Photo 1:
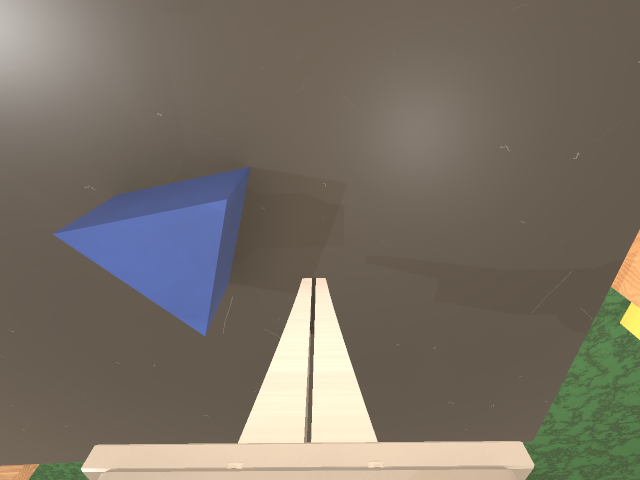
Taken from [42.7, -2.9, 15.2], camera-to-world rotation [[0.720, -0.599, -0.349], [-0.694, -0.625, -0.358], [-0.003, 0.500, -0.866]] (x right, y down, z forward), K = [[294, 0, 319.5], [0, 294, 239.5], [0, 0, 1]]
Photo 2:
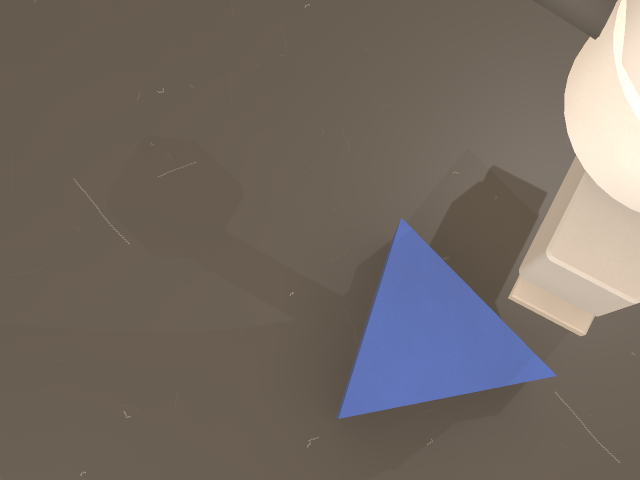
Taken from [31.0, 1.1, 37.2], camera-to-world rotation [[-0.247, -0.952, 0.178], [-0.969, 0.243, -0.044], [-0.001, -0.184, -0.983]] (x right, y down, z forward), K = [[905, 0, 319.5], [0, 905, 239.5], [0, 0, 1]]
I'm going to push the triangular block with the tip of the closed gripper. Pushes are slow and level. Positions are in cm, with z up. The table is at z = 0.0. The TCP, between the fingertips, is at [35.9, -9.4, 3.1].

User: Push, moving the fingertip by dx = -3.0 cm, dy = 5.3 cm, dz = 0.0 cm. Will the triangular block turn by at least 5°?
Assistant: No.
